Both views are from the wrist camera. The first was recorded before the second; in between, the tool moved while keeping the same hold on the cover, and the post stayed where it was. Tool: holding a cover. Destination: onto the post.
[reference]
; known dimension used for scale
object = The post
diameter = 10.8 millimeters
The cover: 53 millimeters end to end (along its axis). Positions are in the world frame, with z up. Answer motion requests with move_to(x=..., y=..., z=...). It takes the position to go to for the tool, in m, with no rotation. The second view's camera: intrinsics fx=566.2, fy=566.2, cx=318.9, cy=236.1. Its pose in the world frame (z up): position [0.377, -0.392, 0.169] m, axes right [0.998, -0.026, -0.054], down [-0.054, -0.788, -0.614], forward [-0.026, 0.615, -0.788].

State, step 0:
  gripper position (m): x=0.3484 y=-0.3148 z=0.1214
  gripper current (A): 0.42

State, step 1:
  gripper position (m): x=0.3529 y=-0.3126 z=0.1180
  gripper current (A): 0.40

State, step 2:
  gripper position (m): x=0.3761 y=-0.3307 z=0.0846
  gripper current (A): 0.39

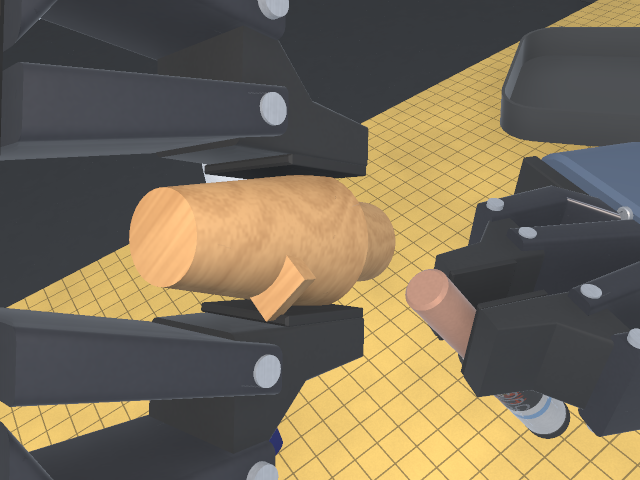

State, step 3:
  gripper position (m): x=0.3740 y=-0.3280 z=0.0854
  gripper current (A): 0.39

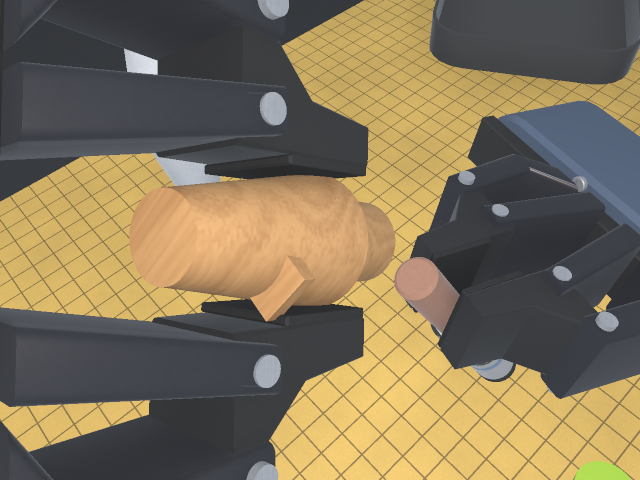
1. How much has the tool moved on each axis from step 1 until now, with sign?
x=0.0211 y=-0.0154 z=-0.0326
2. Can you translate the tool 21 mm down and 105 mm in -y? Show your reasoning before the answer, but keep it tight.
Now at x=0.3740 y=-0.3280 z=0.0854
Move by x=0.0000 y=-0.1050 z=-0.0210
x: 0.3740 + 0.0000 = 0.3740
y: -0.3280 - 0.1050 = -0.4330
z: 0.0854 - 0.0210 = 0.0644
Answer: move_to(x=0.3740, y=-0.4330, z=0.0644)
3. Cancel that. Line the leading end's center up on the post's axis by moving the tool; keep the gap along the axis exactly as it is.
move_to(x=0.3785, y=-0.3302, z=0.0871)
